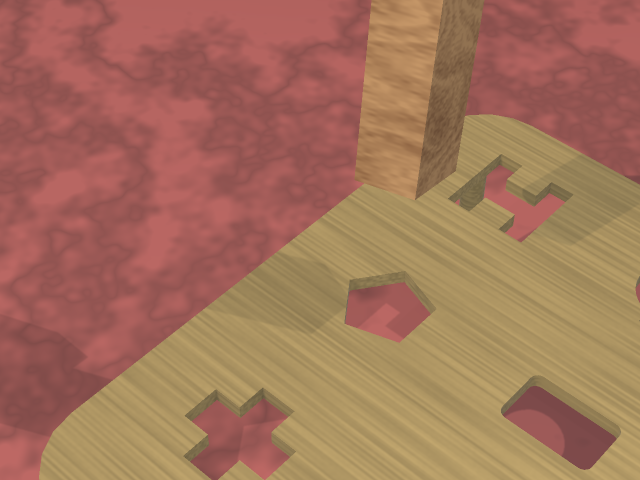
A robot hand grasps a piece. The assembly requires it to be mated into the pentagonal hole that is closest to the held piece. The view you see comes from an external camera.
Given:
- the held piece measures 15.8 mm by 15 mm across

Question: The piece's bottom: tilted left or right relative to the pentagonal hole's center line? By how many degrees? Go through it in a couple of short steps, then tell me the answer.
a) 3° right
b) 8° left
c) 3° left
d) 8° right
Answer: Bottom at [401, 164]
20 mm back along its center line: [415, 55]
If it were straight, that would be at [408, 60]
The difference has a component of 6.6 px right
At about 7.13 px/mm, that's 6.6 / 7.13 = 0.9 mm
Its back end leans asin(0.9 / 20) = 3° that way, so its bottom points left
So: c

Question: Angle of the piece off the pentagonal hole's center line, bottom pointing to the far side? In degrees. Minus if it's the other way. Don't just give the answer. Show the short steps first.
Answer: If it were straight, the piece would be seen about 47° from end-on
It's seen about 51° from end-on
Its back end leans 51 - 47 = 4° to the far side, so its bottom points to the near side
So: -4

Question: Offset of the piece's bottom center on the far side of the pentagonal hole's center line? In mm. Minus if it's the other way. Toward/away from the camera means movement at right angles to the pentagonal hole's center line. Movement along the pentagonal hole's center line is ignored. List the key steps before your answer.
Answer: Bottom at [401, 164], pentagonal hole at [387, 304]
Gap along the axis ≈ 33.5 mm
Pushed straight in, it lands at [391, 307]
Its miss has a component of 2.7 px to the near side
Scale that way ≈ 4.42 px/mm
Offset = 2.7 / 4.42 = 0.6 mm
So: -0.6

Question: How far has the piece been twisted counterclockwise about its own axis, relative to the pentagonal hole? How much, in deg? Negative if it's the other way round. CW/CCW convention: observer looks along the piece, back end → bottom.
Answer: -1

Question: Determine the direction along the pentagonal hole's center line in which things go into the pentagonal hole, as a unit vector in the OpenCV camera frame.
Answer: [0.00, 0.69, 0.73]

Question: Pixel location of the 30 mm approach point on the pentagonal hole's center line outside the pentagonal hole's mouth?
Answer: [395, 178]

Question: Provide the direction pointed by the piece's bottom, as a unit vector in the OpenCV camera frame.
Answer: [-0.05, 0.73, 0.68]

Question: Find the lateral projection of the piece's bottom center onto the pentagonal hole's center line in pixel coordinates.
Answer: [396, 161]
